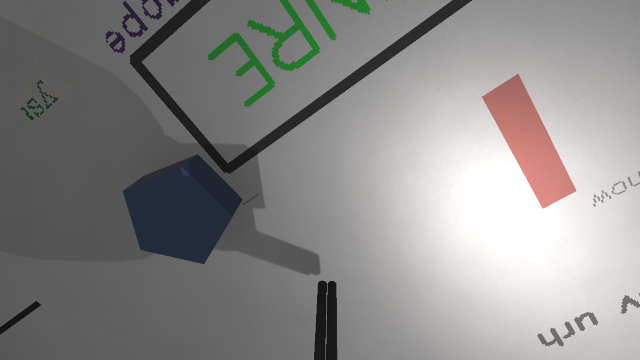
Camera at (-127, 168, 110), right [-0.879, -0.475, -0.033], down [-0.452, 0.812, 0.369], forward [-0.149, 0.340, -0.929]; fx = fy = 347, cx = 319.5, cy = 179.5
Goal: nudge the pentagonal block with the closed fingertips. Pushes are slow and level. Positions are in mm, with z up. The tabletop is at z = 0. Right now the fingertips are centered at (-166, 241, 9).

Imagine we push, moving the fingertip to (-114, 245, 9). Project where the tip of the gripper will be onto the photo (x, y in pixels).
(188, 236)

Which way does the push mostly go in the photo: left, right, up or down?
left

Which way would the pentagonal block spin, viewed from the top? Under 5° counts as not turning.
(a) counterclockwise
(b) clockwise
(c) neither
b
